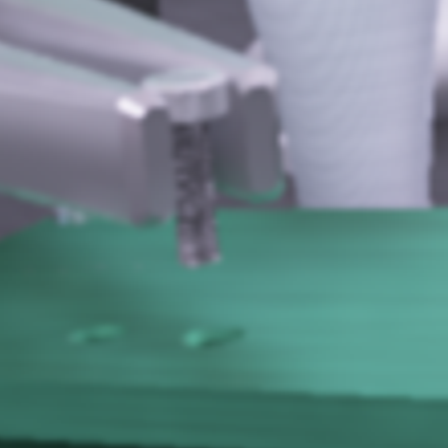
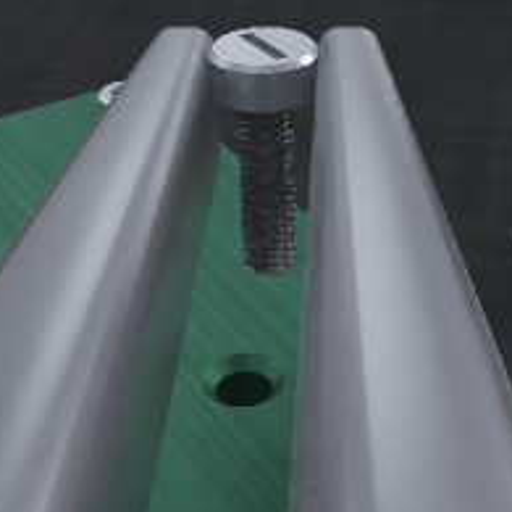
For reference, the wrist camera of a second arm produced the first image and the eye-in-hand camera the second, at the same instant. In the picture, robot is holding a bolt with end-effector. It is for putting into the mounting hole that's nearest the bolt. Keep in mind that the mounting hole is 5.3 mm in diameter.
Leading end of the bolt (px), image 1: (199, 261)
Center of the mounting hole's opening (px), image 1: (213, 336)
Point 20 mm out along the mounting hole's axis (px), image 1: (194, 168)
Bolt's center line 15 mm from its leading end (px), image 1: (187, 131)
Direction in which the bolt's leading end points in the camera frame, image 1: [0.11, 0.91, 0.39]
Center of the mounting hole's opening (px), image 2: (243, 379)
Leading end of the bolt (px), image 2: (269, 263)
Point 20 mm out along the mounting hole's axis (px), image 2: (234, 189)
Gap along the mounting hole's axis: 10.1 mm
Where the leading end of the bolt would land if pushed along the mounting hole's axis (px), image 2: (272, 354)
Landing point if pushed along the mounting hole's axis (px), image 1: (208, 346)

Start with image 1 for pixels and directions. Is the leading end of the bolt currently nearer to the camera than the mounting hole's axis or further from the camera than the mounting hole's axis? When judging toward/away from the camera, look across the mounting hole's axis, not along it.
Nearer

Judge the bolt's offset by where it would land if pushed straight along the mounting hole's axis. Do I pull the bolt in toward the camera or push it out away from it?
Push it out away from the camera, 4.3 mm.

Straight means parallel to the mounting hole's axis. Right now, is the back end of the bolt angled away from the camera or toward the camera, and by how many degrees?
Toward the camera, 3 degrees

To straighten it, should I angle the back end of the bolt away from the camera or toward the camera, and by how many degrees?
Away from the camera, 3 degrees

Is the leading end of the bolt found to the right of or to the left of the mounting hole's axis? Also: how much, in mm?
Left, 0.6 mm
